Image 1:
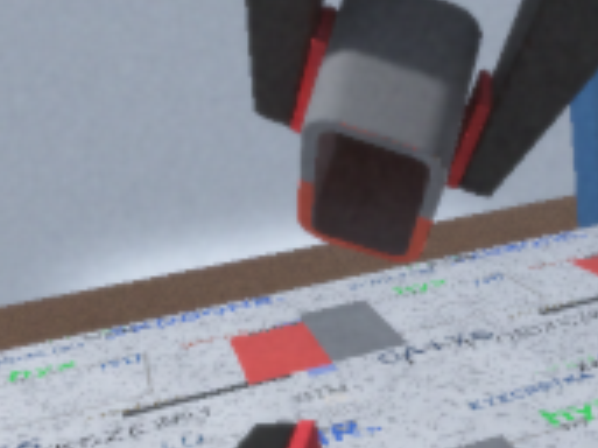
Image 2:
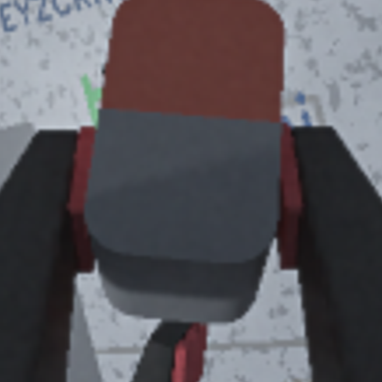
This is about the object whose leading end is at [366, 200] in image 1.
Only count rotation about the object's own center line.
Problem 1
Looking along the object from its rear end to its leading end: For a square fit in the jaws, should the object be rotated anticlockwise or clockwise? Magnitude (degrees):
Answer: Anticlockwise, 6°

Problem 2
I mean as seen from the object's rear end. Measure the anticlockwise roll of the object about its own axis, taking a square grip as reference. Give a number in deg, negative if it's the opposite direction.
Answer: -6
